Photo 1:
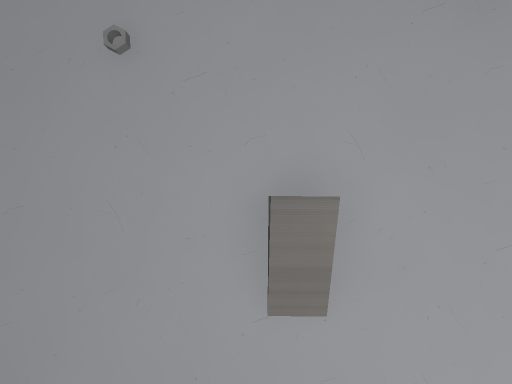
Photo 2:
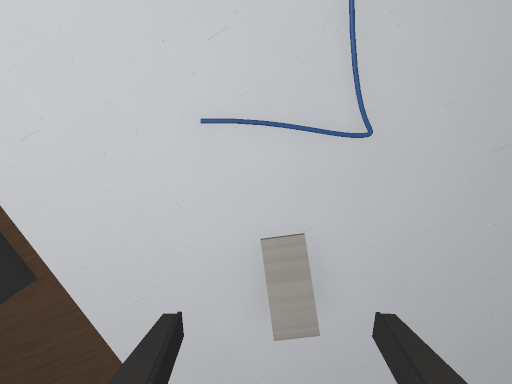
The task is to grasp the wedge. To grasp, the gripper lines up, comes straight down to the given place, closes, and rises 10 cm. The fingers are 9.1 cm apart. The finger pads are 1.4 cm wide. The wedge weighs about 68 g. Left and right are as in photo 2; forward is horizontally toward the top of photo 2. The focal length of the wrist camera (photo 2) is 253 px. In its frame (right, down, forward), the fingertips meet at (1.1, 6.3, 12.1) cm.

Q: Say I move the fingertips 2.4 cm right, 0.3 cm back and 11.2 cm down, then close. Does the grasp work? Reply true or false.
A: false
